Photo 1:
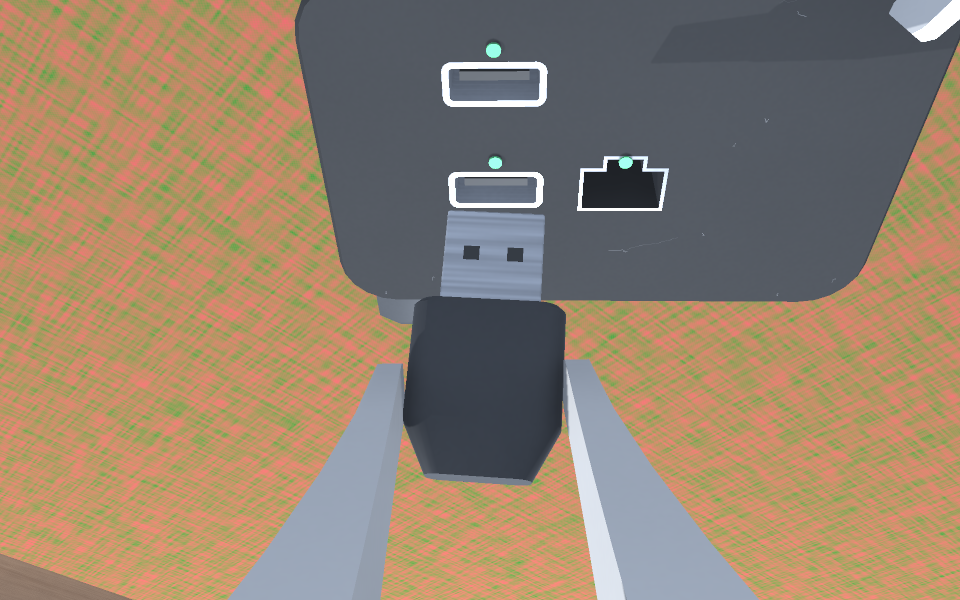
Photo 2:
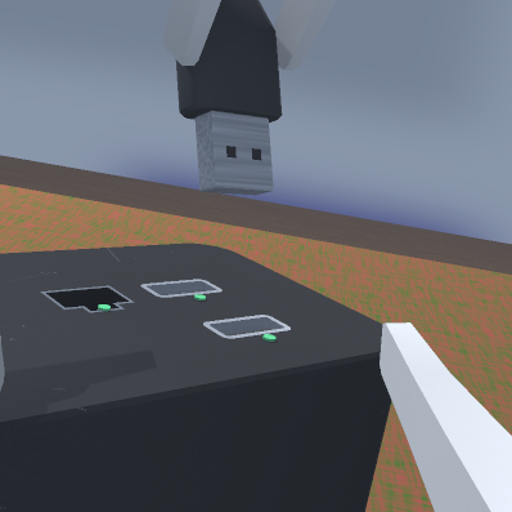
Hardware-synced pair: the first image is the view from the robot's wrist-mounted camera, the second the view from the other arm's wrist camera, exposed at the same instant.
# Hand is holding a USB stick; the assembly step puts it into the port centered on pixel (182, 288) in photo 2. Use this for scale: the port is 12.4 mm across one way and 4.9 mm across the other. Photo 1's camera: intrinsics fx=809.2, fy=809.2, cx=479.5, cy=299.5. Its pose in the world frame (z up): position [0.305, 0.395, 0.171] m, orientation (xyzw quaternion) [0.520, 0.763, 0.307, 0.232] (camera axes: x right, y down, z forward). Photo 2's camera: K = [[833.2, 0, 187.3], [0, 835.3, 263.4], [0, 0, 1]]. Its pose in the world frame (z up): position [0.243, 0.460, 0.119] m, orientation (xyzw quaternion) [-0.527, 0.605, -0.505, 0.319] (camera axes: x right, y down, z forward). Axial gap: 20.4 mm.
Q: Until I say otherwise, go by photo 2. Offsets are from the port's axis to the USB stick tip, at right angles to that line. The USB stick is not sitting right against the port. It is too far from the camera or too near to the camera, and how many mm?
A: Too near to the camera, by 8.9 mm.
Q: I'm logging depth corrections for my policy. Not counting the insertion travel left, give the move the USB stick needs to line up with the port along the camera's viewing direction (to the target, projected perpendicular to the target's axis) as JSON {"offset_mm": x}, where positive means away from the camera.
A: {"offset_mm": 8.9}
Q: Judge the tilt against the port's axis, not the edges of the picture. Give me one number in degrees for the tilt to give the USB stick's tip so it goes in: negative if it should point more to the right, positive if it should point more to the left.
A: +13°
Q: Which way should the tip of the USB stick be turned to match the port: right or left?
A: Left
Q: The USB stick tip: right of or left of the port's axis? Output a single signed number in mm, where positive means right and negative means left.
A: 6.6
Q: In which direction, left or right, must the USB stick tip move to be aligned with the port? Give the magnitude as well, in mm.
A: Left, 6.6 mm
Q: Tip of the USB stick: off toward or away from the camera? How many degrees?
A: Toward, 21°
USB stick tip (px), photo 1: (496, 219)
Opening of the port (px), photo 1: (495, 190)
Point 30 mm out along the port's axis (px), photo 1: (491, 335)
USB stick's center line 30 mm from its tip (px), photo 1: (479, 459)
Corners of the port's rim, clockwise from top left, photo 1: (454, 177), (537, 176), (536, 202), (456, 202)
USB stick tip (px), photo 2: (237, 191)
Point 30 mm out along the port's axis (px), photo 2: (208, 118)
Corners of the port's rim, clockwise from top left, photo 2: (145, 286), (201, 281), (218, 290), (161, 296)
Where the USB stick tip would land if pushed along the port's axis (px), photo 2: (217, 311)
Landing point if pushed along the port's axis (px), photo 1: (499, 128)
